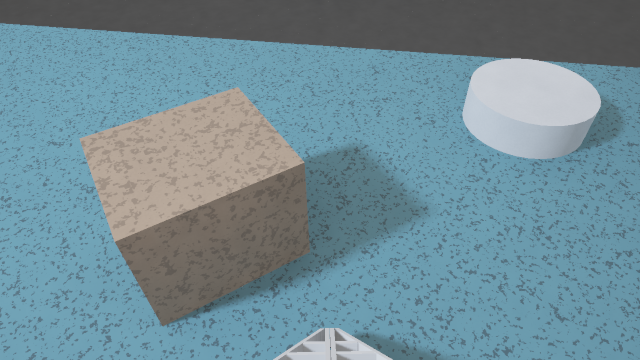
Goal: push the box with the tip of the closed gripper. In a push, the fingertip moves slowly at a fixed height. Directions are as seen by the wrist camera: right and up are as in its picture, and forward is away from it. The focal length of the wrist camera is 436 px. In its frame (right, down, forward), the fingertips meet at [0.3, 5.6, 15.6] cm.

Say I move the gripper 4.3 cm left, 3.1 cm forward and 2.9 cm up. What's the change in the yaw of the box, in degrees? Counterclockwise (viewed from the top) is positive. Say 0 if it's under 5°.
0

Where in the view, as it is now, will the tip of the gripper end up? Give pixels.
[228, 242]

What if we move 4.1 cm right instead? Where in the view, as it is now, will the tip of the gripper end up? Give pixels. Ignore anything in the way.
[443, 336]

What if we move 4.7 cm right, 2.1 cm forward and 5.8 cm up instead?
[444, 174]

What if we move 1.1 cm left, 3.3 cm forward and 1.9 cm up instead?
[302, 264]

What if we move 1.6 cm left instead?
[285, 336]
